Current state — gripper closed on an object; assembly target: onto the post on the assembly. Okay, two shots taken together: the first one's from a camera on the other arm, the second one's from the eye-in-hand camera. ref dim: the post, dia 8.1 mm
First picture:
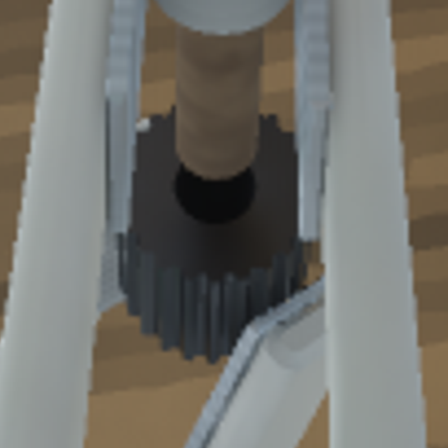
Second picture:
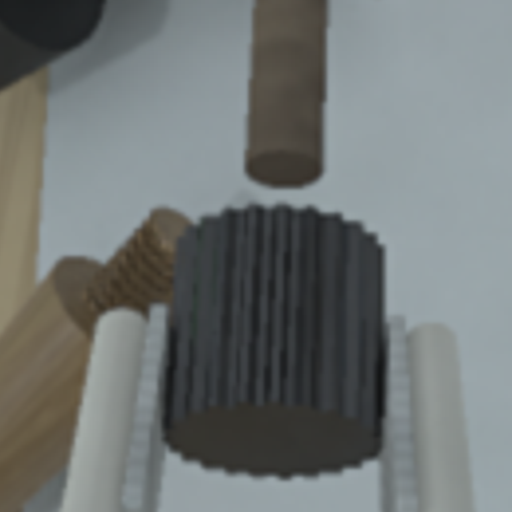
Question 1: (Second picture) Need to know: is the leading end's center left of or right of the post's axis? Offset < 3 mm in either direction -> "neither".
neither
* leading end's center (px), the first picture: (215, 185)
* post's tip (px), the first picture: (216, 141)
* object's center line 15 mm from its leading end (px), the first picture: (213, 252)
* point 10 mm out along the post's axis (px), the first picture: (214, 189)
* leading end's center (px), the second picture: (280, 252)
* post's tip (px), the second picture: (284, 170)
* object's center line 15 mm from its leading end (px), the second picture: (274, 397)
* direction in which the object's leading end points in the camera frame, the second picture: [0.03, -0.86, 0.52]
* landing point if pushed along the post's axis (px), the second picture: (284, 170)
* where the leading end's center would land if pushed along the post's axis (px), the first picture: (216, 141)
